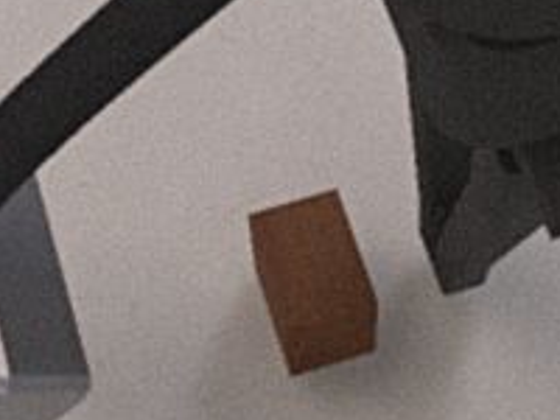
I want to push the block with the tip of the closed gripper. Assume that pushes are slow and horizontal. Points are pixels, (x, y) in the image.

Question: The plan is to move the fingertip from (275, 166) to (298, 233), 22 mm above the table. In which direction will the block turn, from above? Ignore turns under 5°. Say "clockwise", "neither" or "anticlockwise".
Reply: neither
